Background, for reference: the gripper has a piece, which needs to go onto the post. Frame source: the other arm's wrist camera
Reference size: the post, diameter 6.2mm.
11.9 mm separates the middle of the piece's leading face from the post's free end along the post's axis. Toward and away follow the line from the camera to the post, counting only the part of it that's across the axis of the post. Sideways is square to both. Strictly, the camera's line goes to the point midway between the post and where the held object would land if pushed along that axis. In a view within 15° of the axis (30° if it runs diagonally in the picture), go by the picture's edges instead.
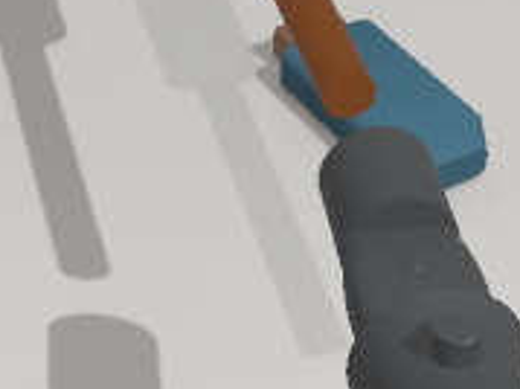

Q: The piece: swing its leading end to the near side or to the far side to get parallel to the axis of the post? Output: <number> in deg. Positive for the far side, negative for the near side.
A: -7

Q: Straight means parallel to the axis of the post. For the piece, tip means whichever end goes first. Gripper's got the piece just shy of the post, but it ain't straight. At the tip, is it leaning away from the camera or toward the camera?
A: Away

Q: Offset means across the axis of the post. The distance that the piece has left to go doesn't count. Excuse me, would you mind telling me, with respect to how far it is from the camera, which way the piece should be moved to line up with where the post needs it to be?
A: Nearer the camera

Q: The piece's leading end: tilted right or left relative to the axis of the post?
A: Right

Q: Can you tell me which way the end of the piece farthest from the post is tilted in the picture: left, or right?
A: Left
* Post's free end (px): (350, 96)
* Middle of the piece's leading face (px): (375, 173)
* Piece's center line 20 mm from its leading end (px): (413, 288)
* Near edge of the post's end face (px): (340, 77)
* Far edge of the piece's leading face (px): (395, 215)
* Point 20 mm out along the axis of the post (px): (406, 209)
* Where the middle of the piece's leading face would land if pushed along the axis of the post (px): (343, 107)
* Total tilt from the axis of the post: 8°
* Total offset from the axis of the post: 2 mm
